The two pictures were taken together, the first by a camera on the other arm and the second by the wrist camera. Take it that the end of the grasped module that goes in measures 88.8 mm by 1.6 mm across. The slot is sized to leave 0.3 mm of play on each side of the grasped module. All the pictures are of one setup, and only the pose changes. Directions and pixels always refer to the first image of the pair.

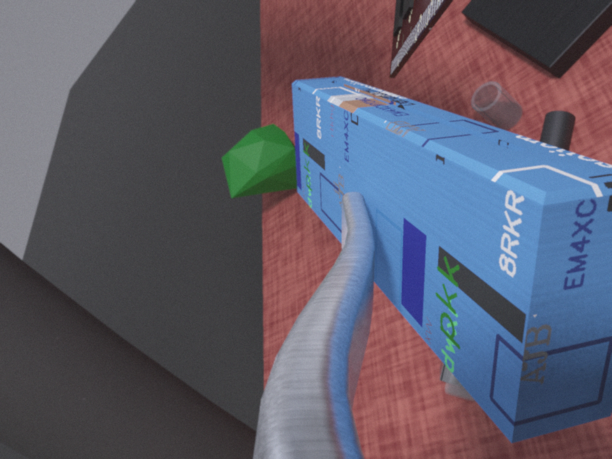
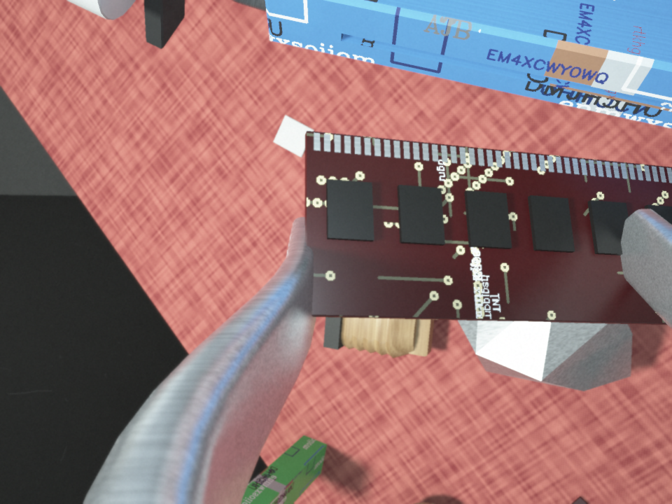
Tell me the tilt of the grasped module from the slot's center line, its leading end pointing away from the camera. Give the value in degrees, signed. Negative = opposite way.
-20.9
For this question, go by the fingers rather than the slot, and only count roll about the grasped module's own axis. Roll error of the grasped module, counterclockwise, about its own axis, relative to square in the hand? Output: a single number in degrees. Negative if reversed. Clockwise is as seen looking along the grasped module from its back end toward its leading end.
-15.7
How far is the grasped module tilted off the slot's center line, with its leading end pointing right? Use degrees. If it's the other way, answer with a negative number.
-3.3
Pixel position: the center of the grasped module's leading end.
(427, 29)
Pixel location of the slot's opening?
(394, 103)
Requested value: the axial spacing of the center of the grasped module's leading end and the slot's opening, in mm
15 mm

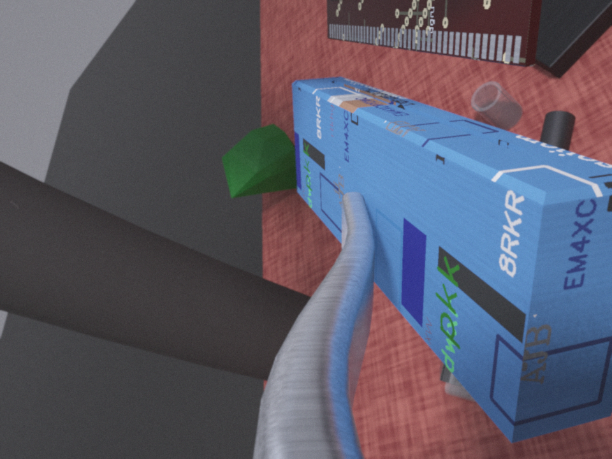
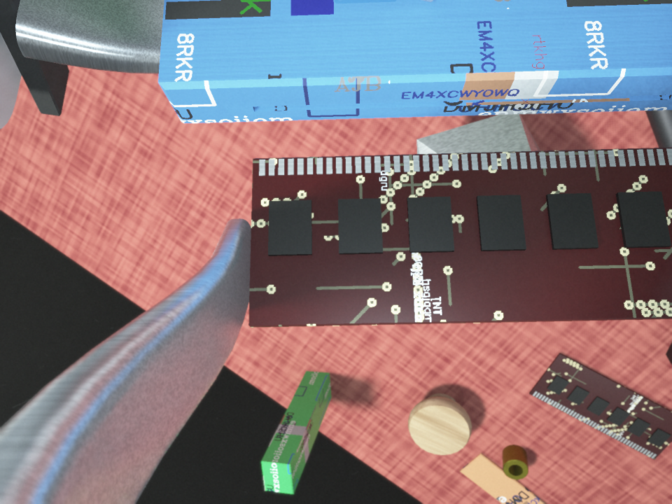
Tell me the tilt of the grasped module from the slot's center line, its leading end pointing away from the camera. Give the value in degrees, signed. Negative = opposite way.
0.0
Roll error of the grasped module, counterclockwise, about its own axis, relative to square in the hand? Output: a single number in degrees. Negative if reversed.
0.0
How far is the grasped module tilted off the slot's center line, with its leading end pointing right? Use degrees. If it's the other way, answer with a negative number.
0.0
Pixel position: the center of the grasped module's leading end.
(395, 47)
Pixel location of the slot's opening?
(394, 103)
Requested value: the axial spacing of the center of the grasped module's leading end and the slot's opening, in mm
12 mm
